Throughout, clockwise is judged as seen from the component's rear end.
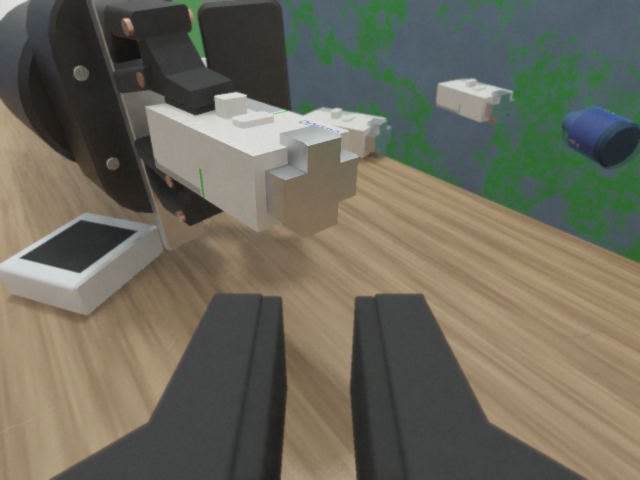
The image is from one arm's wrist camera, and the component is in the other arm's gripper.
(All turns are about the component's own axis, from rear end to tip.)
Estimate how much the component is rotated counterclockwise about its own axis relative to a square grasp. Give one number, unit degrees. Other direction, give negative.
6
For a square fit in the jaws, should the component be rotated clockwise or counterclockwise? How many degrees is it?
6° clockwise
